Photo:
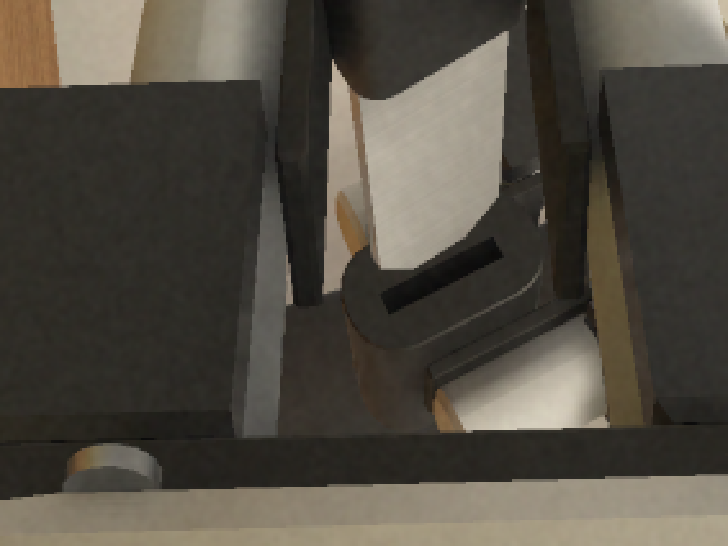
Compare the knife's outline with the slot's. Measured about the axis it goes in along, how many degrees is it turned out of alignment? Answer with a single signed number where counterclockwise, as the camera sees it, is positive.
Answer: +5 degrees
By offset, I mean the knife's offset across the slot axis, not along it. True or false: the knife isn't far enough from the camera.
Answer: True
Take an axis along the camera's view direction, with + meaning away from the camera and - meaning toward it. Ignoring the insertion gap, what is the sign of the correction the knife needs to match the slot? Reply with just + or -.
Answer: +
